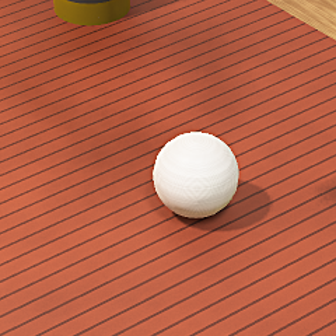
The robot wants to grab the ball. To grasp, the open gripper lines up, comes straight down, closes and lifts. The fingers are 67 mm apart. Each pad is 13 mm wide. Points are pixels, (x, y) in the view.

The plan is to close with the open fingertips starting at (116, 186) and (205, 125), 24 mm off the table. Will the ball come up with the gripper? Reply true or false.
false
